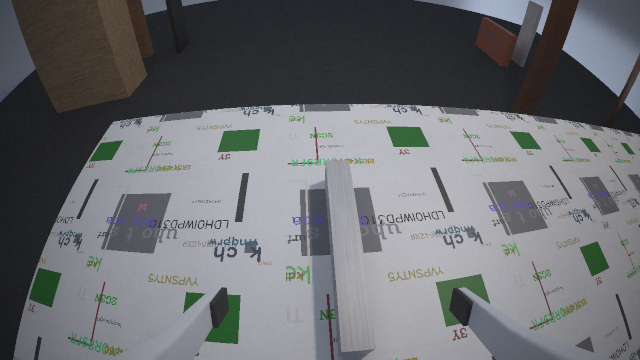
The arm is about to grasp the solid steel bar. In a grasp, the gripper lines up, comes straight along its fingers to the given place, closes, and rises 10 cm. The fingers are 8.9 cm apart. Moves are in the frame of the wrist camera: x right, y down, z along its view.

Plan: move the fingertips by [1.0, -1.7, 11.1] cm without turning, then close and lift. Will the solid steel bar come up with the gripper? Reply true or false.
true

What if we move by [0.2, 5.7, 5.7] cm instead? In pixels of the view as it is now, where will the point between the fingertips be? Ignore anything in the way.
[337, 345]

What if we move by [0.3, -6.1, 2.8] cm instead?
[345, 149]

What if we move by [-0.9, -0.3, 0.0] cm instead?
[319, 298]

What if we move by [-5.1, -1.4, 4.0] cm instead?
[238, 244]
